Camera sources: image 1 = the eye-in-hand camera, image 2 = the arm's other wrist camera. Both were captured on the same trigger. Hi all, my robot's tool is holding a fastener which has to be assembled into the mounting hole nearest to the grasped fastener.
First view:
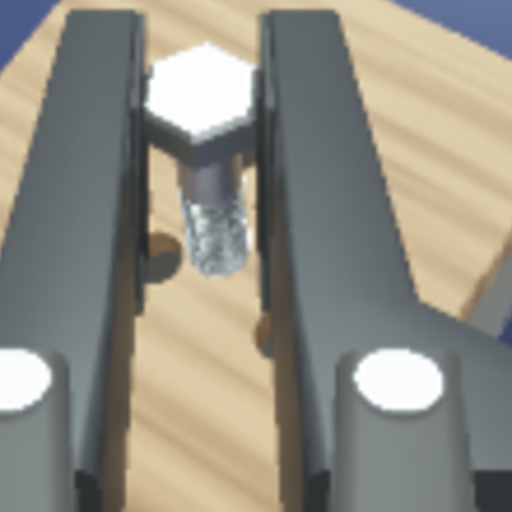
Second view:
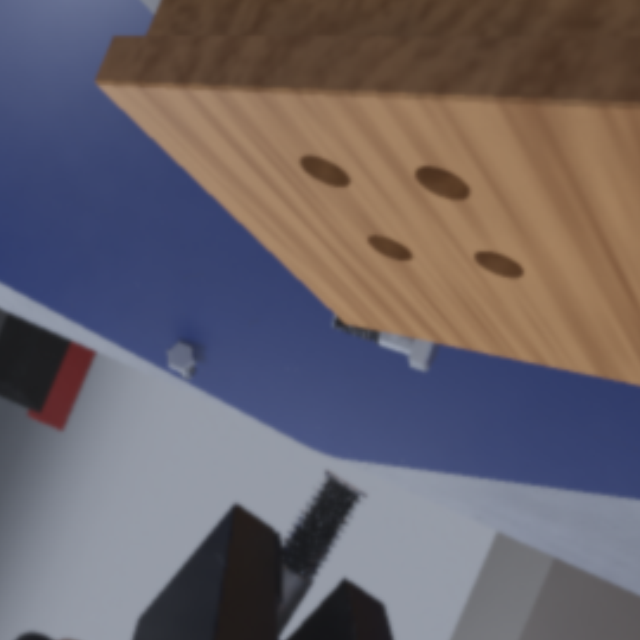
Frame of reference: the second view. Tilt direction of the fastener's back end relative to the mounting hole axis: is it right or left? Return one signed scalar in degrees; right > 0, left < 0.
-8
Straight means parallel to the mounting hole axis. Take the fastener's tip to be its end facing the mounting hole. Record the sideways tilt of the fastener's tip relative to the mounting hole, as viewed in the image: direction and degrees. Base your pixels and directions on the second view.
Right, 8°
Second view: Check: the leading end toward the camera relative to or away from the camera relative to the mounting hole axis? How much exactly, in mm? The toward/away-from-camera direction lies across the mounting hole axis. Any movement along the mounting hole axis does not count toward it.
4 mm toward
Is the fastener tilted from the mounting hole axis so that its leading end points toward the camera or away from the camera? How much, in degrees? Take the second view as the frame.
8° toward
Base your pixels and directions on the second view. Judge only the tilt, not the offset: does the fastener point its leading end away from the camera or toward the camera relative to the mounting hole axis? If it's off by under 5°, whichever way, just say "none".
Toward
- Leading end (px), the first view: [218, 253]
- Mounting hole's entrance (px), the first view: [283, 335]
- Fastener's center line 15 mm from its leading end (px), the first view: [208, 158]
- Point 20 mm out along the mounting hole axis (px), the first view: [262, 272]
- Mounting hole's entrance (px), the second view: [442, 183]
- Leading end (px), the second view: [346, 482]
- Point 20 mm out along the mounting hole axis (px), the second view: [374, 340]
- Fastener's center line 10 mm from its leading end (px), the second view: [301, 556]
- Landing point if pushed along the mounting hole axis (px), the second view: [476, 182]
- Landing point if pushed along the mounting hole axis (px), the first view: [266, 374]
